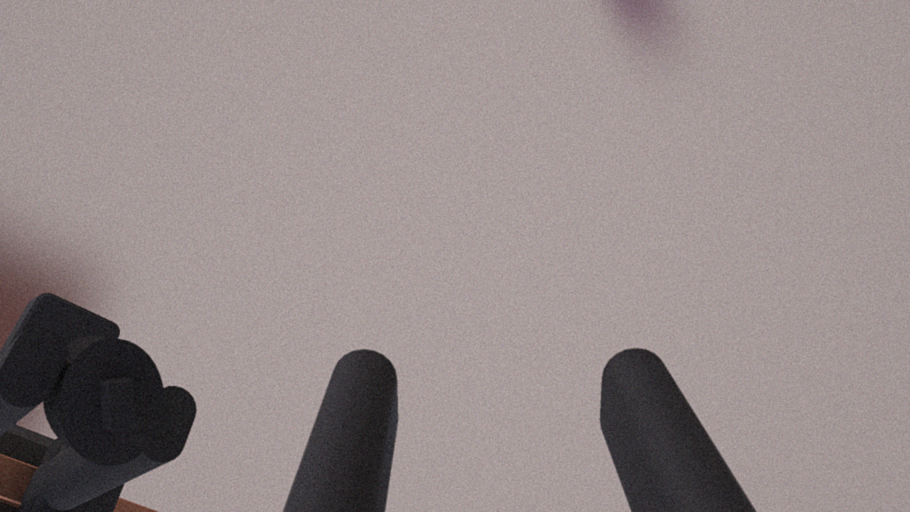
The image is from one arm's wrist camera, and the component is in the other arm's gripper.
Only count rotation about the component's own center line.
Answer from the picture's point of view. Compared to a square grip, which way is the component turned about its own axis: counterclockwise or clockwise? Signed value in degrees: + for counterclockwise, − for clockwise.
32
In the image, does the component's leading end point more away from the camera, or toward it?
toward
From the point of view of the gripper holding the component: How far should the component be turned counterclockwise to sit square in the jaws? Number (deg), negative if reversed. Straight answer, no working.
32
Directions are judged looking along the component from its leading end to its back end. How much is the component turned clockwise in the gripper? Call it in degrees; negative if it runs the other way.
-32
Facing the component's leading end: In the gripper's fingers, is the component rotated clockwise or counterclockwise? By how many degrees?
counterclockwise, 32 deg
